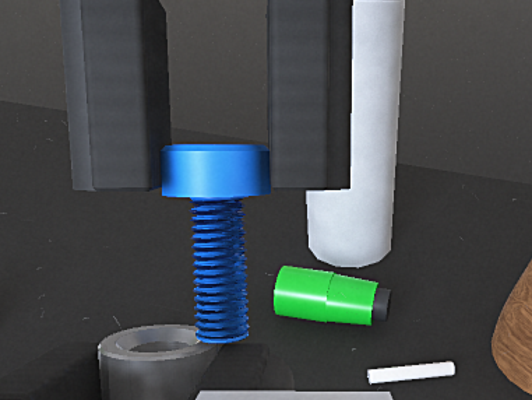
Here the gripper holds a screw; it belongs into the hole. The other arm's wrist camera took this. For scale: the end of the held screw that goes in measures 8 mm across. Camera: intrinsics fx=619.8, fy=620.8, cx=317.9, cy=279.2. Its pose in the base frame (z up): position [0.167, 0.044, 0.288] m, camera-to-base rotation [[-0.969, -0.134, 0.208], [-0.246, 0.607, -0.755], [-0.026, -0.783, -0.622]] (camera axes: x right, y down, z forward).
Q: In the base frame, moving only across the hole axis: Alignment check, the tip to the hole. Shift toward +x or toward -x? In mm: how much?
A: +x, 9 mm

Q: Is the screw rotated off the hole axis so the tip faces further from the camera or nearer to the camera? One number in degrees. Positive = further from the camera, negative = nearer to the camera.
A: 0

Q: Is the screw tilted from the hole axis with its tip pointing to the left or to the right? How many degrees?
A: 0°

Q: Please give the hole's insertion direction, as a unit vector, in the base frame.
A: [-0.09, 0.45, -0.89]

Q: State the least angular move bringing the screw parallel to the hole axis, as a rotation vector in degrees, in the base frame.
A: [0, 0, 0]

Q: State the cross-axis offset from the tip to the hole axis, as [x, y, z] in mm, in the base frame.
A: [8.6, 3.1, 0.7]
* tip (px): (222, 336)
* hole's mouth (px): (159, 339)
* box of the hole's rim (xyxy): [127, 330, 190, 348]
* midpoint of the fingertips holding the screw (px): (217, 186)
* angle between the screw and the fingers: 1°
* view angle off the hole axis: 74°
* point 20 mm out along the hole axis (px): (152, 202)
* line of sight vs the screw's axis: 74°
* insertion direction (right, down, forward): [0.00, 0.98, 0.19]

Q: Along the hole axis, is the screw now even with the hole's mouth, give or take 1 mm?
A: yes
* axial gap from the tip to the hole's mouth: 0 mm
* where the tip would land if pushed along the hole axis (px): (222, 337)
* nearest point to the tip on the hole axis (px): (159, 338)
